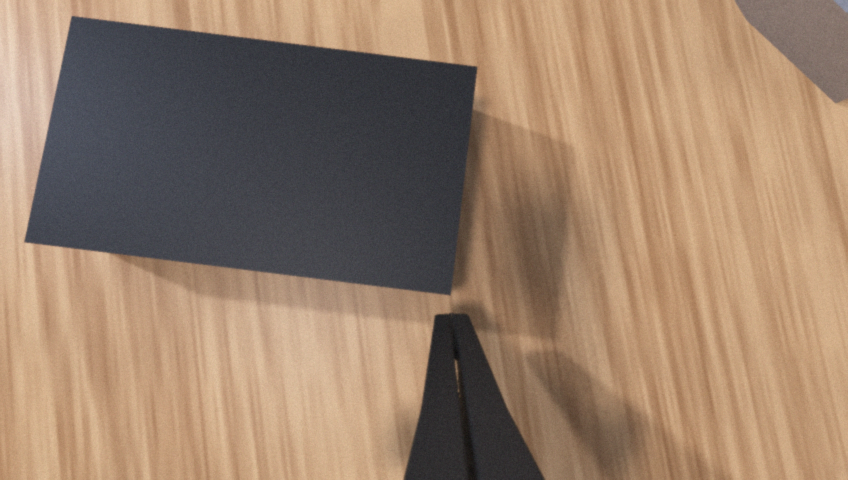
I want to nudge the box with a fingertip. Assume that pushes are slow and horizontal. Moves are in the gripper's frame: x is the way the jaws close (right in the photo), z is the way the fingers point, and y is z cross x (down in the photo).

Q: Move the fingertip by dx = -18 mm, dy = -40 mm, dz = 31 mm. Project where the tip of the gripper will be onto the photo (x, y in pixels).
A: [393, 155]

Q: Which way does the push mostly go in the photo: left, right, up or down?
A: up

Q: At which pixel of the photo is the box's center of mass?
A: [273, 166]

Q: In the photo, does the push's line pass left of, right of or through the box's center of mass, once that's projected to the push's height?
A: Right of it

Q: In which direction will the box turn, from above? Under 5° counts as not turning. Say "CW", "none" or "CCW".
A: CCW

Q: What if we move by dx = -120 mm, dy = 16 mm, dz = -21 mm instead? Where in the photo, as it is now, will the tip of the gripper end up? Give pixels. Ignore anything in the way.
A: [25, 416]
